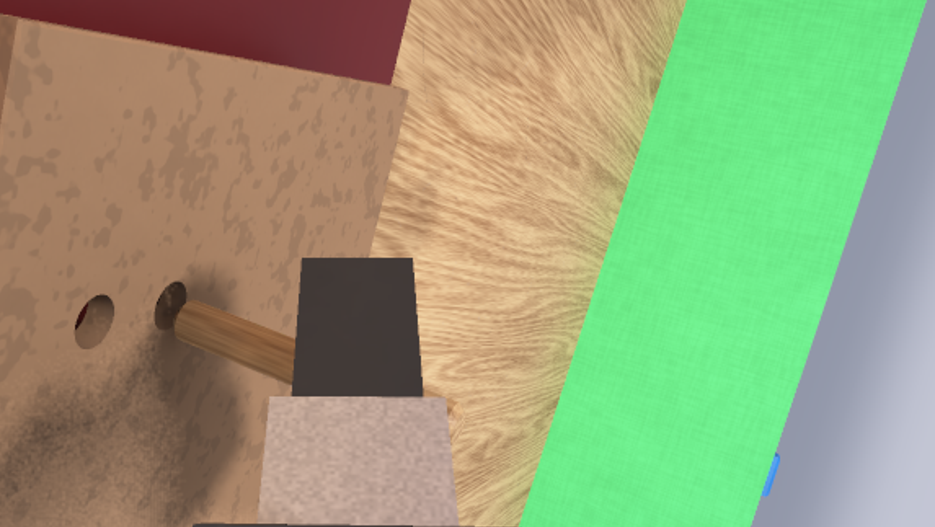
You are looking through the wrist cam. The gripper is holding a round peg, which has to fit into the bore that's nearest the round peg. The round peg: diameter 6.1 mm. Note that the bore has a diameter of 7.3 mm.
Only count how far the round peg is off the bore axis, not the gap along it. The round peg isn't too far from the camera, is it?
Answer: Yes, it is.
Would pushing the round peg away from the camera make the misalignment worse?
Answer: Yes
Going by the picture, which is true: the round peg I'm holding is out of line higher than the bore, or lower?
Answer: lower
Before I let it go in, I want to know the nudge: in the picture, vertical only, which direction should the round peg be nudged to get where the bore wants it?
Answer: Up
